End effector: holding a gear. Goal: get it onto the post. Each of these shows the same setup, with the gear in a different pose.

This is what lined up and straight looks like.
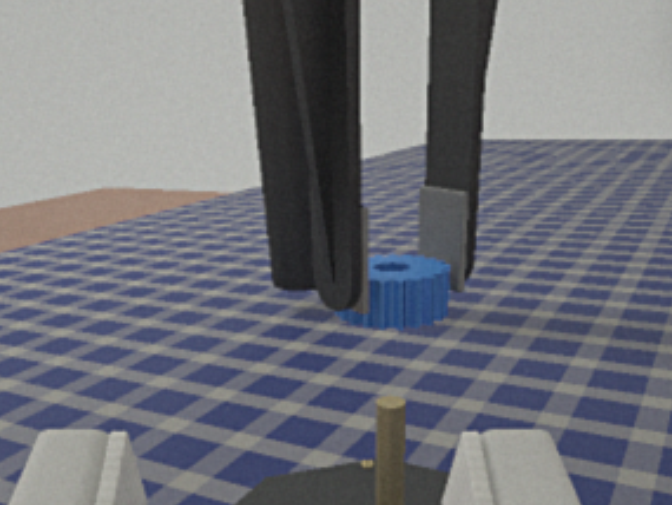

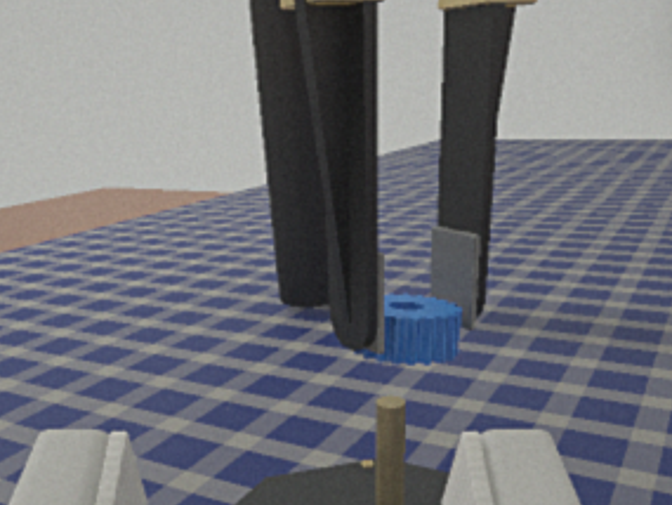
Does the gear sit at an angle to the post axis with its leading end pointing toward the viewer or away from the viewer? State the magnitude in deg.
Toward, 4°
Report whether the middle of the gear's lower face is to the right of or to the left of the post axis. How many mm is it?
Right, 3.5 mm
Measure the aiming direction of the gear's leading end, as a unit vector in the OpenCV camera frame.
[-0.02, 0.95, 0.32]
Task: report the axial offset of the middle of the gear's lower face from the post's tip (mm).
16.4 mm

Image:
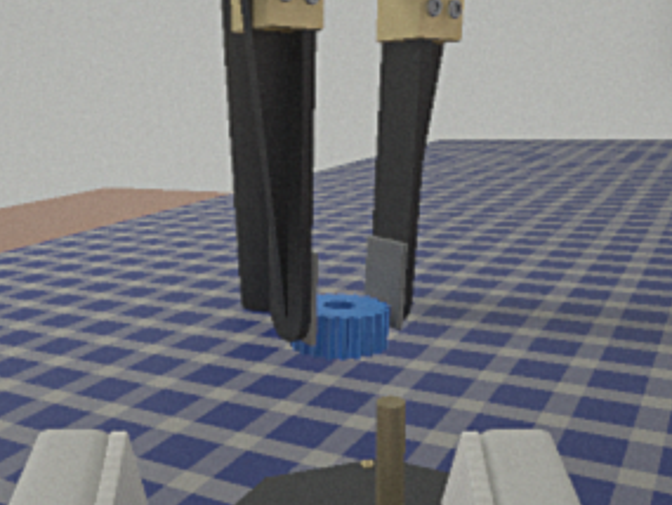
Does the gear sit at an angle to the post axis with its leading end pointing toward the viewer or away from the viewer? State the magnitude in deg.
Toward, 2°
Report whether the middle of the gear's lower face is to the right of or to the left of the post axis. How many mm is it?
Left, 16.7 mm
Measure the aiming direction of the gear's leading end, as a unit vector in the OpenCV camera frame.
[-0.01, 0.94, 0.34]
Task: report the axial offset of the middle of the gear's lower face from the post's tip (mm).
11.2 mm

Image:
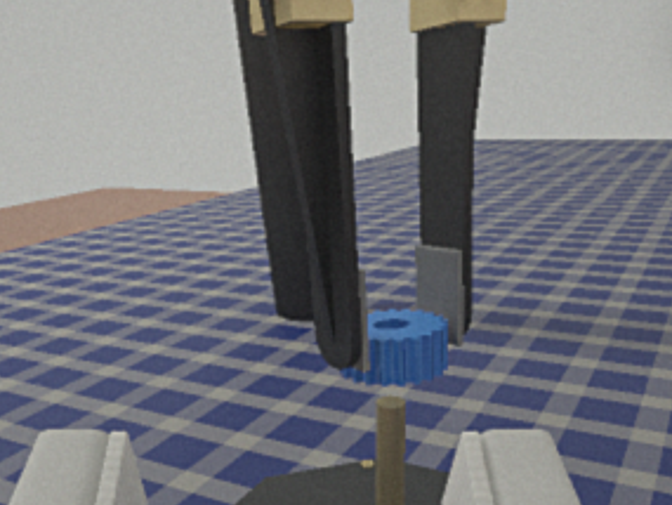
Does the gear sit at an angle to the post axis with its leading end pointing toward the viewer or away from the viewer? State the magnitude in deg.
Toward, 2°
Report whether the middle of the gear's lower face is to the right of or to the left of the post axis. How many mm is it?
Right, 0.6 mm
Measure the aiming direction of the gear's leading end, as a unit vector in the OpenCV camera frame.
[0.09, 0.94, 0.34]
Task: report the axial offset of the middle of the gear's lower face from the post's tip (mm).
11.9 mm

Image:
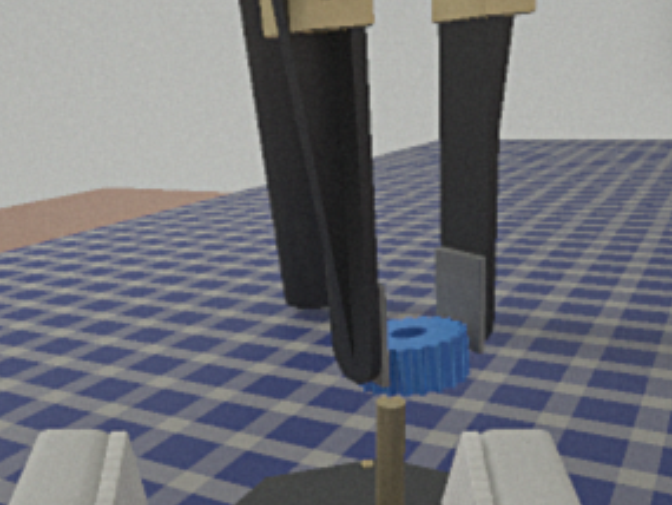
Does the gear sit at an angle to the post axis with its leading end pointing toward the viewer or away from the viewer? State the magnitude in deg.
Toward, 2°
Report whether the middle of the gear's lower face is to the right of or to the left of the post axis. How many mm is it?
Right, 6.6 mm
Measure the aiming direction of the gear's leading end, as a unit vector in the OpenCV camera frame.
[0.15, 0.94, 0.32]
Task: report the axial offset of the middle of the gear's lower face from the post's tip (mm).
11.6 mm

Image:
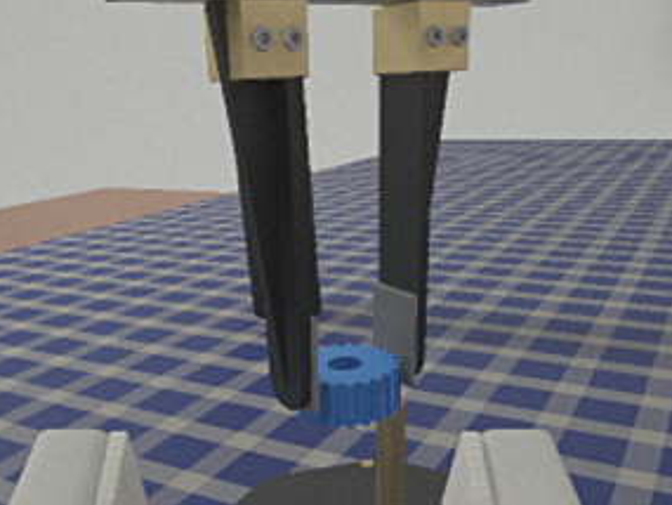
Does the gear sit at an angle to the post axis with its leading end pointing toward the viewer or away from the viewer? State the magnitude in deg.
Away, 1°
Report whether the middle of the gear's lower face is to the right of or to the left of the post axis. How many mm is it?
Left, 13.5 mm
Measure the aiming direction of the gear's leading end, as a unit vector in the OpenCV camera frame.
[0.07, 0.92, 0.39]
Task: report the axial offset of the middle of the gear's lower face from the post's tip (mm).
0.7 mm

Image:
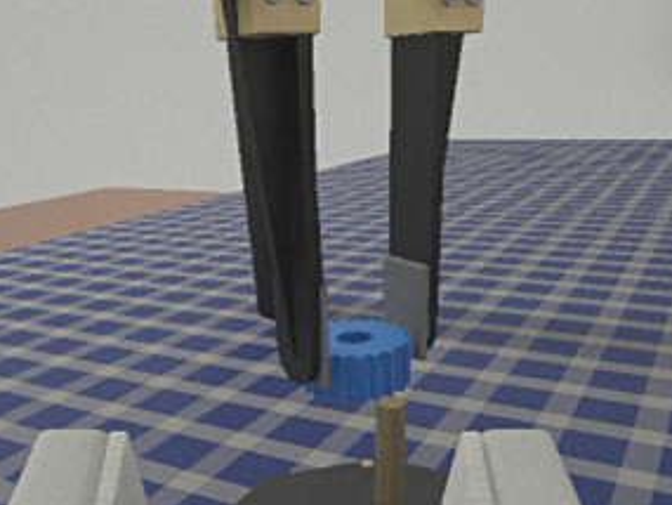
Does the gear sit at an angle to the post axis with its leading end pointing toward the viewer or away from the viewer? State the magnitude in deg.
Away, 1°
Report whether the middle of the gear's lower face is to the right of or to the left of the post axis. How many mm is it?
Left, 10.5 mm
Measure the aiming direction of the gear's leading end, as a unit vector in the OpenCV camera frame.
[0.07, 0.92, 0.38]
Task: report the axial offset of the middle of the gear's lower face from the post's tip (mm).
9.8 mm

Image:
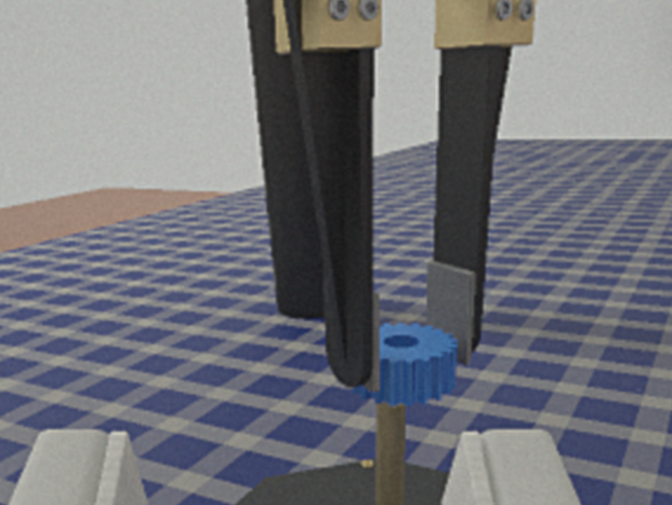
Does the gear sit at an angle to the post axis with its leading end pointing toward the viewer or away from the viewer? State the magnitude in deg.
Away, 1°
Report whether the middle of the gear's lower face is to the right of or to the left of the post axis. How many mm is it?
Right, 3.0 mm
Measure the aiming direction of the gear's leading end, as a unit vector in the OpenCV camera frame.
[0.05, 0.92, 0.39]
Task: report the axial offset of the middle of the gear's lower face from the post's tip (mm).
6.4 mm
